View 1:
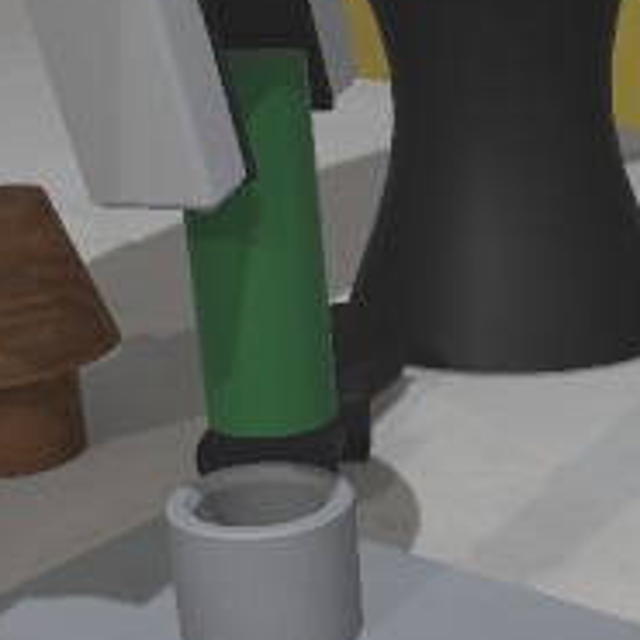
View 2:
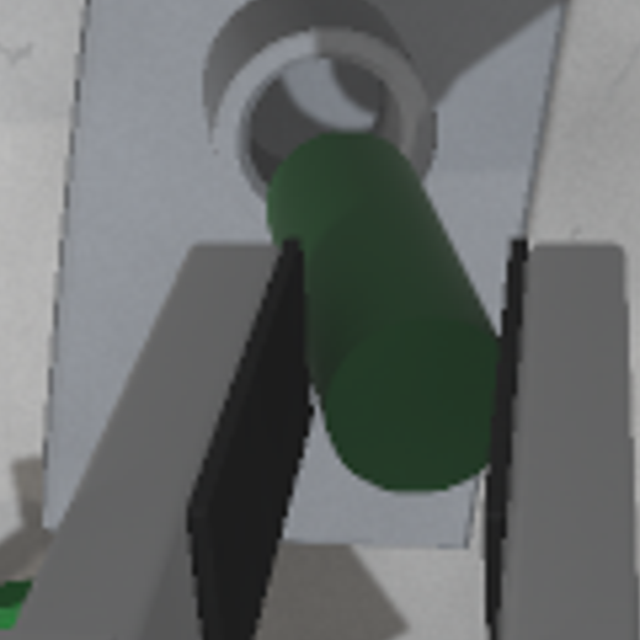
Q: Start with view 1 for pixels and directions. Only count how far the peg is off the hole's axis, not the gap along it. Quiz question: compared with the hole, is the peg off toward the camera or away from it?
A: Toward it
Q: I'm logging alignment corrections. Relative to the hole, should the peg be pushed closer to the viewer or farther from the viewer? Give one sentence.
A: It should be pushed farther from the viewer.
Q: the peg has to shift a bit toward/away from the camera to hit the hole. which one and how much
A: away, 1.4 mm
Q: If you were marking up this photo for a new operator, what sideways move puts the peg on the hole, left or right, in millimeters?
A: Left, 2.1 mm
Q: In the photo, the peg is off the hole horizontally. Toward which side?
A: The right side
